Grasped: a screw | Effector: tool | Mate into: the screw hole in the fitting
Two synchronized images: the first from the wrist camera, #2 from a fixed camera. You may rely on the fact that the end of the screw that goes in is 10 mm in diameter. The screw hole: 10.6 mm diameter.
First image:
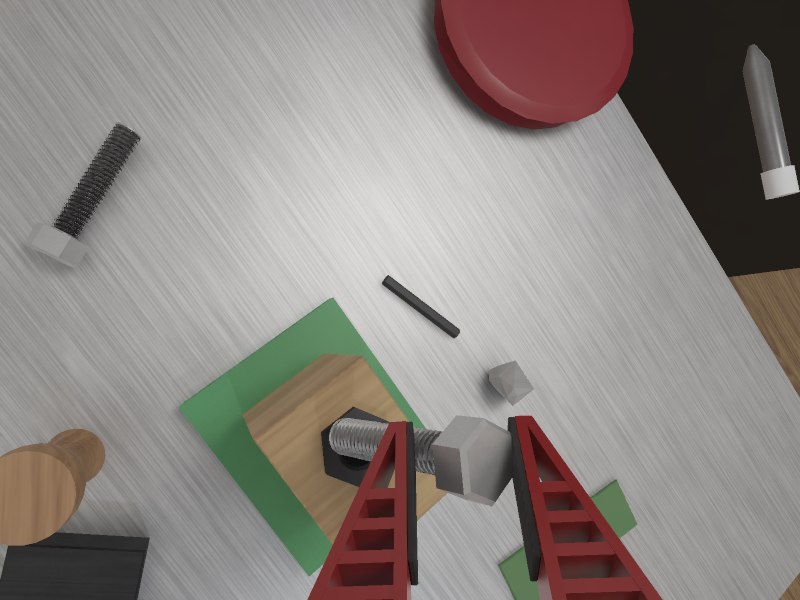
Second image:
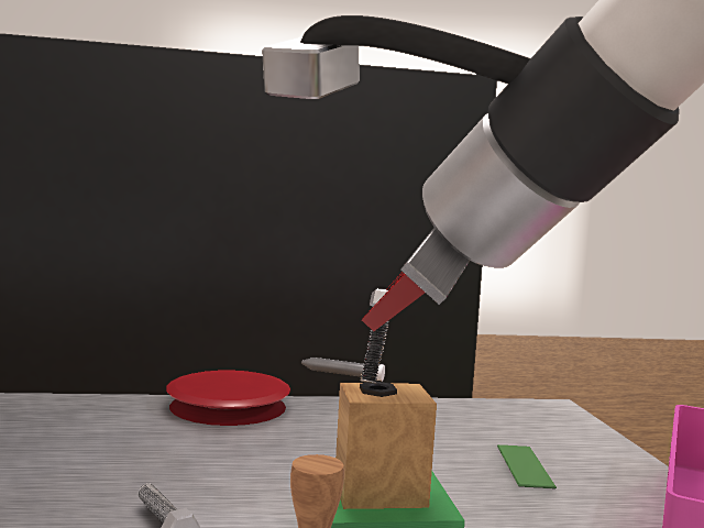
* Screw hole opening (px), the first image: [359, 448]
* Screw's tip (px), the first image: [343, 435]
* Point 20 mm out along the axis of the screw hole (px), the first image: [379, 462]
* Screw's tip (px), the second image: [368, 382]
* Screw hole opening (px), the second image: [378, 386]
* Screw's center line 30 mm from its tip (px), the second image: [378, 330]
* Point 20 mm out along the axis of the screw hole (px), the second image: [380, 352]
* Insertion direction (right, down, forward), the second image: [-0.06, 0.99, 0.11]
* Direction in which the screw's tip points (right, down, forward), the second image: [-0.21, 0.95, -0.23]
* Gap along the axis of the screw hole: 2.9 mm
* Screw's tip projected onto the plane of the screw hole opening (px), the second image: [367, 387]
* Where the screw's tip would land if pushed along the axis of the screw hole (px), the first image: [340, 434]
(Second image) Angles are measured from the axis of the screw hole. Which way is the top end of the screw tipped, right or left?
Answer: It's tipped right.
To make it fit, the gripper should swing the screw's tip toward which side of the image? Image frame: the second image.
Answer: Right
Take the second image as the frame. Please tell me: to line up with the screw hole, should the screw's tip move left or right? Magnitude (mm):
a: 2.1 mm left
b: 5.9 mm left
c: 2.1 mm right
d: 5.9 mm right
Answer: d
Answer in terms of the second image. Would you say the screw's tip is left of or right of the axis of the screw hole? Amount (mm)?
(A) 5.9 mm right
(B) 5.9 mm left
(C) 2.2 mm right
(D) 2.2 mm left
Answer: B
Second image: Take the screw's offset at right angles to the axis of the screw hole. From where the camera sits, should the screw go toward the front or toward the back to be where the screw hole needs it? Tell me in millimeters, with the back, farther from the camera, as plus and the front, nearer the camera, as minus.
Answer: +3.1 mm
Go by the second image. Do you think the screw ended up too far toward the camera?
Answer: Yes
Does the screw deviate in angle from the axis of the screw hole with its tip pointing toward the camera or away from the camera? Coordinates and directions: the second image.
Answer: Toward
